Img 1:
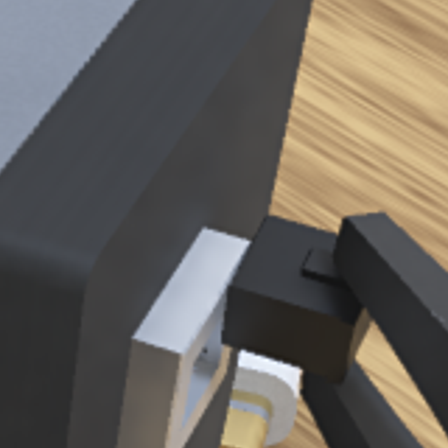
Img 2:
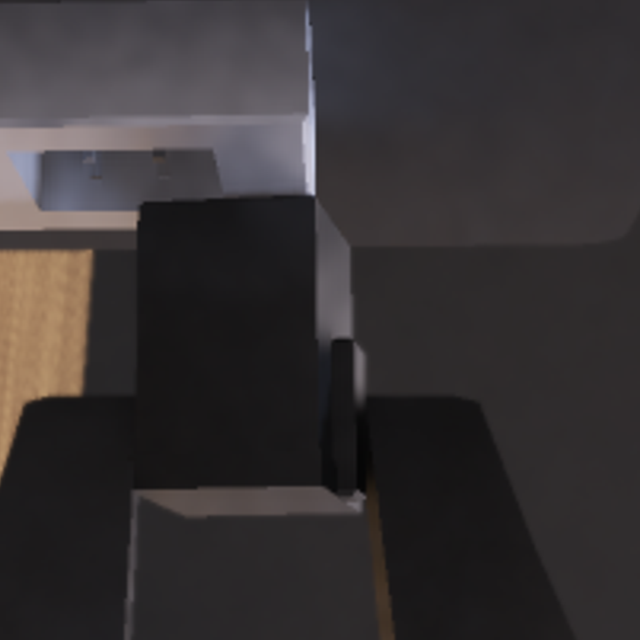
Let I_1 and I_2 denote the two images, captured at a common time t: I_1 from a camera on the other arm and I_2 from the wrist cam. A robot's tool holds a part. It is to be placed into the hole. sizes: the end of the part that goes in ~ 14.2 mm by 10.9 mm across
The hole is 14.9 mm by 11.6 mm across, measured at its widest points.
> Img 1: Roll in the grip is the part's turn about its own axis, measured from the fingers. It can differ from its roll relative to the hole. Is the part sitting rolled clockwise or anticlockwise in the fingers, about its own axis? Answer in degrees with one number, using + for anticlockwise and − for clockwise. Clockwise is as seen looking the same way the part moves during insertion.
12
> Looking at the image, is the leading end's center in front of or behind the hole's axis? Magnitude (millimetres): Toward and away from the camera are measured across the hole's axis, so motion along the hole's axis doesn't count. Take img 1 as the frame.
Behind, 4 mm
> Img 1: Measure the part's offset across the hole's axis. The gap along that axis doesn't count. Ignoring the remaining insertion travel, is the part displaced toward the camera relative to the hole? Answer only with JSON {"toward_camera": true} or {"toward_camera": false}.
{"toward_camera": false}
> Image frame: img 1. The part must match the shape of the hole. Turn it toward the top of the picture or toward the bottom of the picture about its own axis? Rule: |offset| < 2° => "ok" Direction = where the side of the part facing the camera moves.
Up
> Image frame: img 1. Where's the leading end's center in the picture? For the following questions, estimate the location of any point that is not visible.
x=242, y=278
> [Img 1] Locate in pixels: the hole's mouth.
x=206, y=365
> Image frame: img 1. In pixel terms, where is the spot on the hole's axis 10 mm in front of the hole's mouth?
x=278, y=387
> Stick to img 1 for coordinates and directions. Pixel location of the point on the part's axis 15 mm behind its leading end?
x=351, y=311
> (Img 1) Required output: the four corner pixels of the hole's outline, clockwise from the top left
x=232, y=298, x=219, y=366, x=180, y=431, x=193, y=363
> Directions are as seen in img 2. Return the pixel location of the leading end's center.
x=248, y=222
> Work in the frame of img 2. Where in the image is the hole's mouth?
x=122, y=182
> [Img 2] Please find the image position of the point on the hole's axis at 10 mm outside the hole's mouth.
x=119, y=352
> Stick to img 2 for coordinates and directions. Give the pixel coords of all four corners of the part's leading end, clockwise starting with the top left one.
x=137, y=201, x=315, y=192, x=350, y=242, x=187, y=249
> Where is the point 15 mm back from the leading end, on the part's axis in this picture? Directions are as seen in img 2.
x=249, y=465
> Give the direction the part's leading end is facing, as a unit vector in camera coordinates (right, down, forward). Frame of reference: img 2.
[0.00, -0.95, 0.32]
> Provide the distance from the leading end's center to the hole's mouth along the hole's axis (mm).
0 mm
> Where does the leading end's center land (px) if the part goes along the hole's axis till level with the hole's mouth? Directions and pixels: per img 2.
x=248, y=220
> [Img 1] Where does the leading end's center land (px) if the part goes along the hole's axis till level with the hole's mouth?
x=241, y=278
